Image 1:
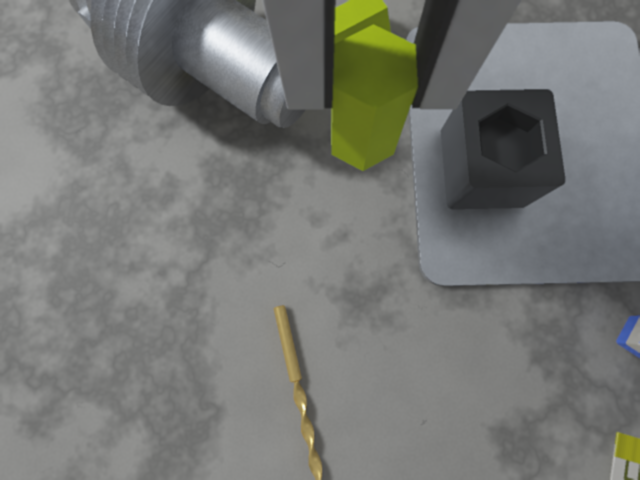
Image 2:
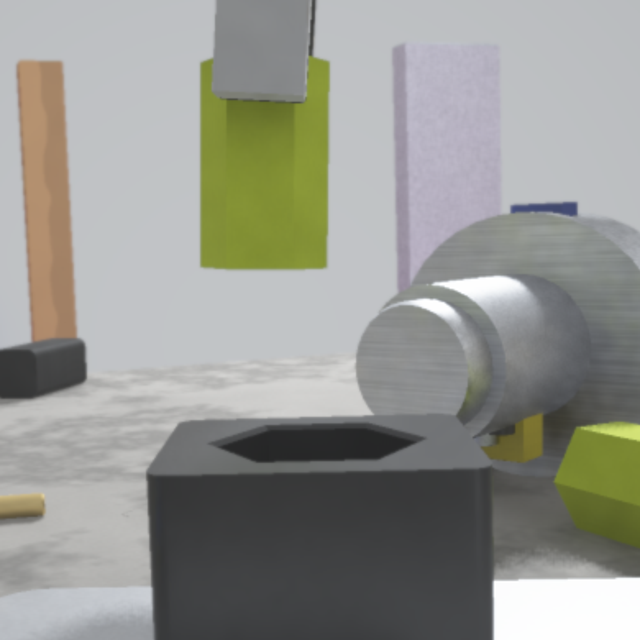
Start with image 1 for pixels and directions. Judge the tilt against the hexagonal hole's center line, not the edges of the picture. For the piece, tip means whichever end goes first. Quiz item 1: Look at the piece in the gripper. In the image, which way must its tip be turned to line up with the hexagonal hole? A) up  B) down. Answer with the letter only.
A

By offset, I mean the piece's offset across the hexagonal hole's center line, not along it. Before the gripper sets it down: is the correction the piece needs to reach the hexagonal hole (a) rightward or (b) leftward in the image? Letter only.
a

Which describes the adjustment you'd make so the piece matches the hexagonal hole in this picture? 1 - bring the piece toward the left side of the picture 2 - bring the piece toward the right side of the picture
2

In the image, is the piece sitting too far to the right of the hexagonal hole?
No

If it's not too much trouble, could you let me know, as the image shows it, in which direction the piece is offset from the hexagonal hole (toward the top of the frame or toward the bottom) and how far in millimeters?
Toward the bottom of the frame, 8.4 mm
